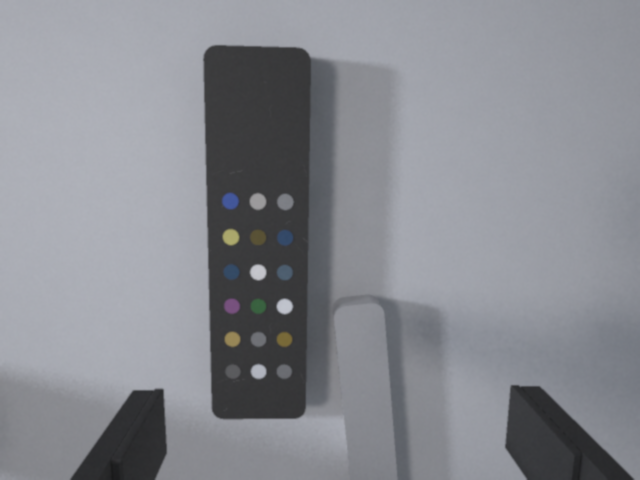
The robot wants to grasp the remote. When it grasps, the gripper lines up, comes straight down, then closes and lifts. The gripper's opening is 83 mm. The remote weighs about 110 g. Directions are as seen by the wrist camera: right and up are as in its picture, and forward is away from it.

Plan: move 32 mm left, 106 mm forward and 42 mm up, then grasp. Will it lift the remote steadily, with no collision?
Yes.

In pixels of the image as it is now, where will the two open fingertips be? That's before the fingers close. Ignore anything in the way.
[171, 242] and [350, 243]
